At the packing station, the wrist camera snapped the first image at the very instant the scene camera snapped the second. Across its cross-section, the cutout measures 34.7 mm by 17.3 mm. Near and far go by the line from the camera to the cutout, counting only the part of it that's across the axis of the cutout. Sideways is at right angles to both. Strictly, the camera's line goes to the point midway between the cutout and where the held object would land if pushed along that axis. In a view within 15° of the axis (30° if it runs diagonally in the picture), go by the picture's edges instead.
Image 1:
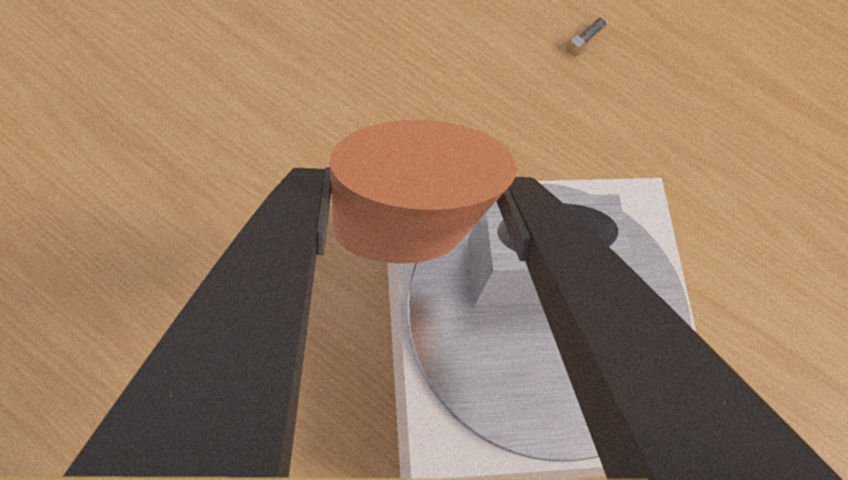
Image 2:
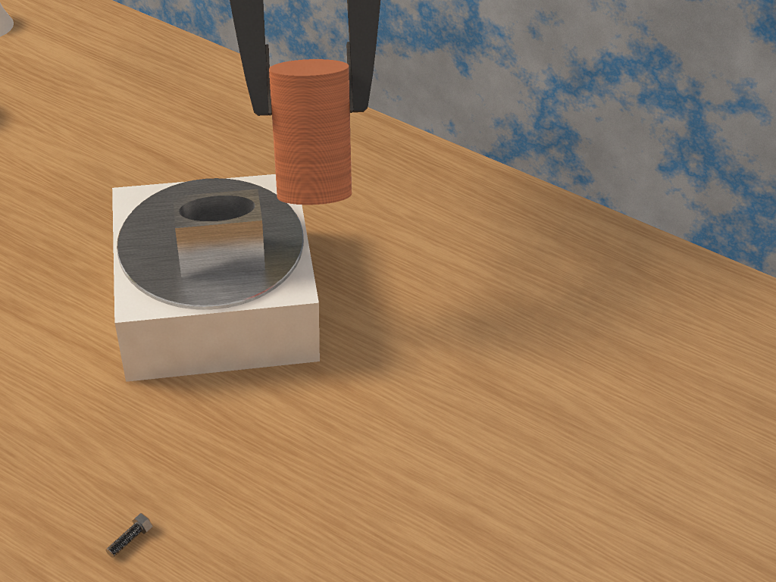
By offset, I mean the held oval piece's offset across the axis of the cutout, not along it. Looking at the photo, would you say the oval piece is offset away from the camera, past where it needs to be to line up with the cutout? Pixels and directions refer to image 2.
Yes

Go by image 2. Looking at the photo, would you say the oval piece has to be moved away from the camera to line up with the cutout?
No

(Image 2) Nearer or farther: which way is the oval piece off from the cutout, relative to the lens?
Farther

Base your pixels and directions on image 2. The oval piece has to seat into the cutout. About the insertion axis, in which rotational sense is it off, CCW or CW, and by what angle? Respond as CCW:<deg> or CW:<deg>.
CW:4

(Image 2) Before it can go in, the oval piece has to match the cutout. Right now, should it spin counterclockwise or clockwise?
counterclockwise

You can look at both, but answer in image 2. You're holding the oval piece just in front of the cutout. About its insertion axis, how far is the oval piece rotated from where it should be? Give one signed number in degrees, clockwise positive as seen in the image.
+4°

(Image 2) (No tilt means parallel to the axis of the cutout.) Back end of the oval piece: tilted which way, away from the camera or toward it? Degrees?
Away from the camera, 12°

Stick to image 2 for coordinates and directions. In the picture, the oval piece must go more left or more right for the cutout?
More left
